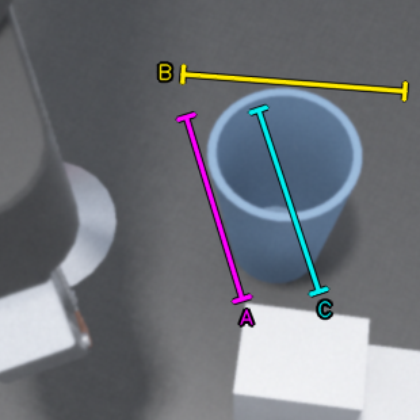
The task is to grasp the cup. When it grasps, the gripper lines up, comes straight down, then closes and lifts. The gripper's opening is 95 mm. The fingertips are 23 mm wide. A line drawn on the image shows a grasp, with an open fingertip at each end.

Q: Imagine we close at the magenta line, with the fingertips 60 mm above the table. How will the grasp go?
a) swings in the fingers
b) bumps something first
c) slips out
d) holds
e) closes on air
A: c
